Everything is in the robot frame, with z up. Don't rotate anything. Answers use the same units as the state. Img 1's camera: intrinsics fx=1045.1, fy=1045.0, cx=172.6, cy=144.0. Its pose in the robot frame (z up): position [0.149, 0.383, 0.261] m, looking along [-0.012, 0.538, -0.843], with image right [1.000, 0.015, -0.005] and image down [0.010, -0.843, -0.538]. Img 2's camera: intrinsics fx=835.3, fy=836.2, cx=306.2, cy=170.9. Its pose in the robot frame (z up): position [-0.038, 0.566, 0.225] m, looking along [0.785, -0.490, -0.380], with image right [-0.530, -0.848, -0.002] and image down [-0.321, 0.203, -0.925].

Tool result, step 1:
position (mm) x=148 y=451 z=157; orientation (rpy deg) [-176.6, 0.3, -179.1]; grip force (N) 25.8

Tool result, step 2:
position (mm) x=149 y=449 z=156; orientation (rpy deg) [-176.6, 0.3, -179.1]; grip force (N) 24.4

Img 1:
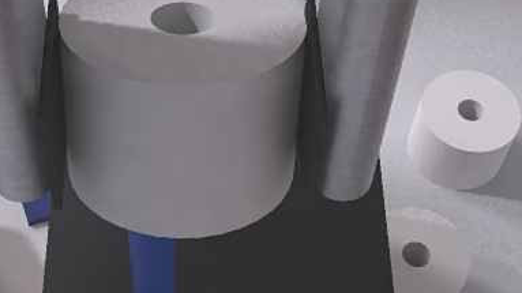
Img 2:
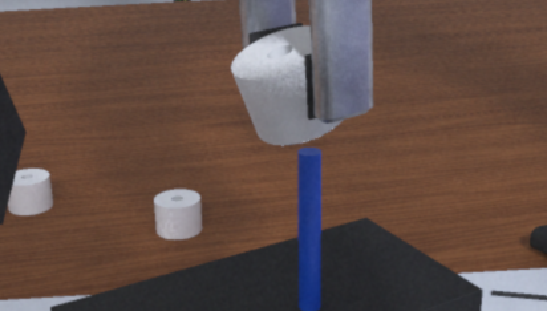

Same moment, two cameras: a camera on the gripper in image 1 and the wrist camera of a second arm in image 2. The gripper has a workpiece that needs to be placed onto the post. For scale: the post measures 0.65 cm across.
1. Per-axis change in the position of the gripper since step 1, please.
x=1 y=-2 z=-1
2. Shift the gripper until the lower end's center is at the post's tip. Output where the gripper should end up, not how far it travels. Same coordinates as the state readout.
x=145 y=450 z=147
